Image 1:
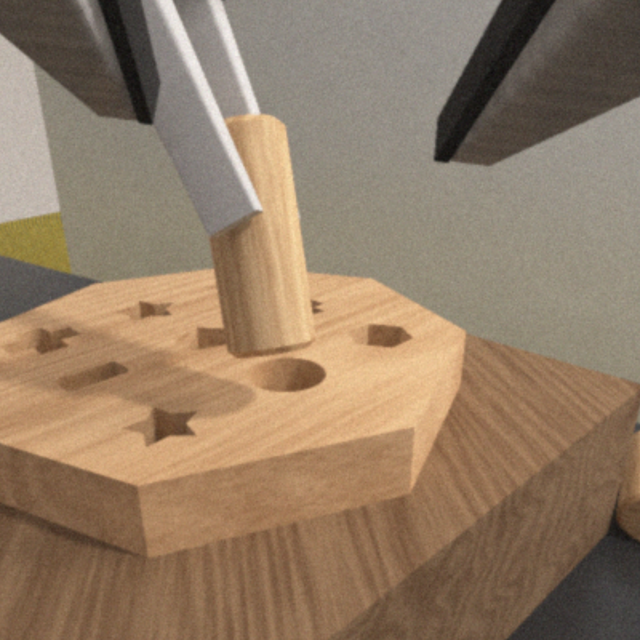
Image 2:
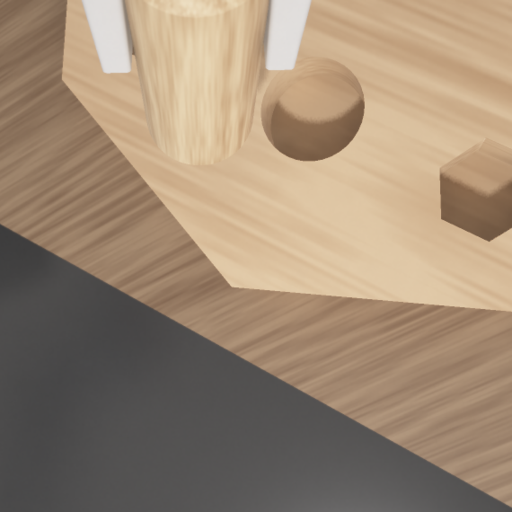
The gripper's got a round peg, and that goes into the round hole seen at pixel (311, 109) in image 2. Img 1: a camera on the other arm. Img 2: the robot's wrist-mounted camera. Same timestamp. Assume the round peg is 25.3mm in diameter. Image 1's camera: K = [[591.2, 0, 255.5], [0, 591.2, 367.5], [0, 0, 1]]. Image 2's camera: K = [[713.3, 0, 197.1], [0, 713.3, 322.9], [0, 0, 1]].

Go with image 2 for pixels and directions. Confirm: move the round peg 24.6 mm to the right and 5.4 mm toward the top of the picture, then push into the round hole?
No. Swing the round peg's back end 14 degrees to the left and 13 degrees toward the bottom of the picture, pivoting on its tip. Then make that move, and push it straight in.
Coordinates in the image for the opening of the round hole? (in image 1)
(286, 374)
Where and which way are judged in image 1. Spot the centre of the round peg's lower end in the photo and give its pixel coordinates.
(272, 351)
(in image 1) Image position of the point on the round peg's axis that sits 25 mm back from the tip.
(258, 262)
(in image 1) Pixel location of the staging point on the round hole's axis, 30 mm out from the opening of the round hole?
(283, 287)
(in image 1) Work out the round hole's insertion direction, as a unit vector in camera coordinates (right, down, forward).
[0.05, 0.91, 0.42]
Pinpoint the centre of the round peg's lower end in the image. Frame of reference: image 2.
(199, 119)
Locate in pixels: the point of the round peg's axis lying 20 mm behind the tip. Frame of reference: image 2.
(198, 75)
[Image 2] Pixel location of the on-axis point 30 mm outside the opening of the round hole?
(296, 74)
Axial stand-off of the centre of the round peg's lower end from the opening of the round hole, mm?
19.2 mm
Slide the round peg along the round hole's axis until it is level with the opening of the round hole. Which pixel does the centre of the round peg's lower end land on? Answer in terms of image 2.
(218, 136)
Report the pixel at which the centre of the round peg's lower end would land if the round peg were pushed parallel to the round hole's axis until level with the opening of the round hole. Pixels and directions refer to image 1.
(274, 410)
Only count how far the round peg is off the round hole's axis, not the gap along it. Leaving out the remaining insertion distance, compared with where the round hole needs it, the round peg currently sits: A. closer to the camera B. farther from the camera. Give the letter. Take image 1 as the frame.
A
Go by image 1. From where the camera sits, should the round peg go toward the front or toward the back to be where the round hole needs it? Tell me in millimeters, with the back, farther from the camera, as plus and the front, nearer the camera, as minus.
+24.9 mm
